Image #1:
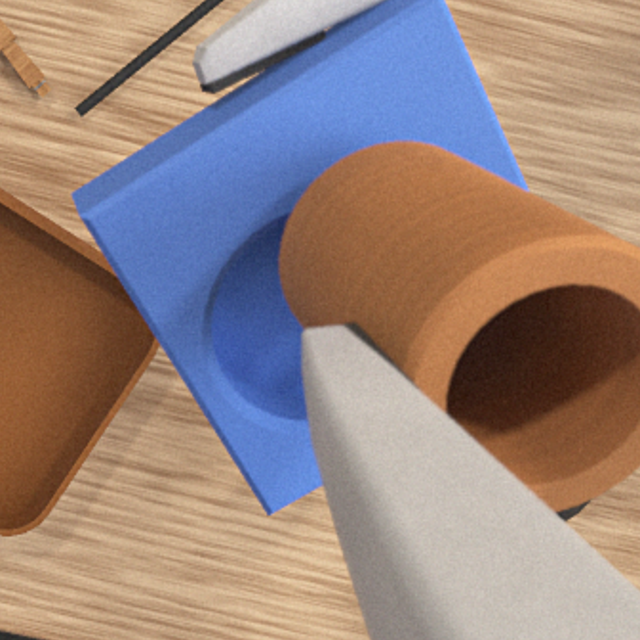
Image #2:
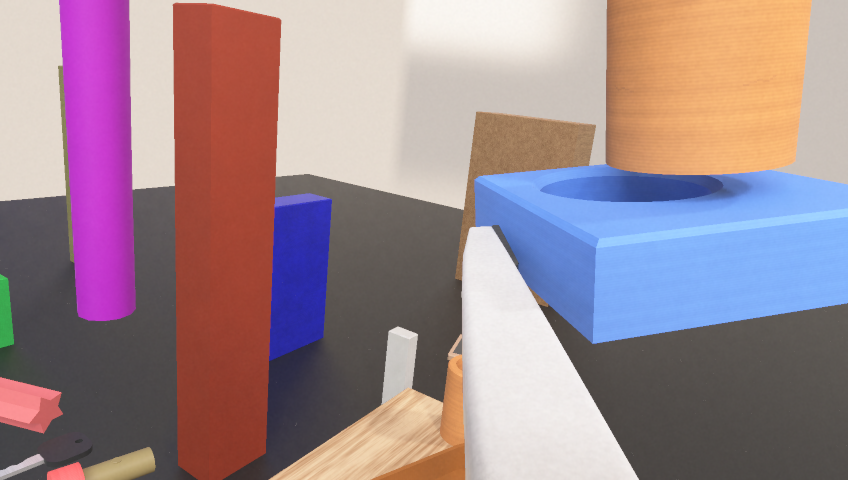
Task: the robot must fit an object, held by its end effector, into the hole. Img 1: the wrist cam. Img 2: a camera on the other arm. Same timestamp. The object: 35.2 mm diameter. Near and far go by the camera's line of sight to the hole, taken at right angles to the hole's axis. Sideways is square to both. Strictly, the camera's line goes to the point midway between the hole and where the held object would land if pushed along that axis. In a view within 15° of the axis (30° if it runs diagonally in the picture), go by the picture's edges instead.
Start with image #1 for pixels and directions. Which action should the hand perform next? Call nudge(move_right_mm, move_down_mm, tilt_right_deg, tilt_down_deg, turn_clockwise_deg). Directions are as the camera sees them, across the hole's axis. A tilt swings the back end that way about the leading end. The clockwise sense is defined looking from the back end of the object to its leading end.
nudge(-7.2, 14.0, 0, -2, 0)

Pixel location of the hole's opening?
[323, 324]

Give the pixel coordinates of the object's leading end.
[388, 252]

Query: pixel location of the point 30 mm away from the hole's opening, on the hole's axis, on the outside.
[387, 394]

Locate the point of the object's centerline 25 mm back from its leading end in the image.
[453, 306]

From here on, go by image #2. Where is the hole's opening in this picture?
[622, 182]

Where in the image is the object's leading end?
[694, 159]

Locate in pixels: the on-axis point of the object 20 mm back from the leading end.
[699, 58]

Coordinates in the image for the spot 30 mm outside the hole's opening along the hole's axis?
[628, 45]

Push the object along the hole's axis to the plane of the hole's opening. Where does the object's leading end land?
[691, 189]

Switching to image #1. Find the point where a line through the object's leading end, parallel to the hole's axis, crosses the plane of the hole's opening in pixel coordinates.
[374, 242]
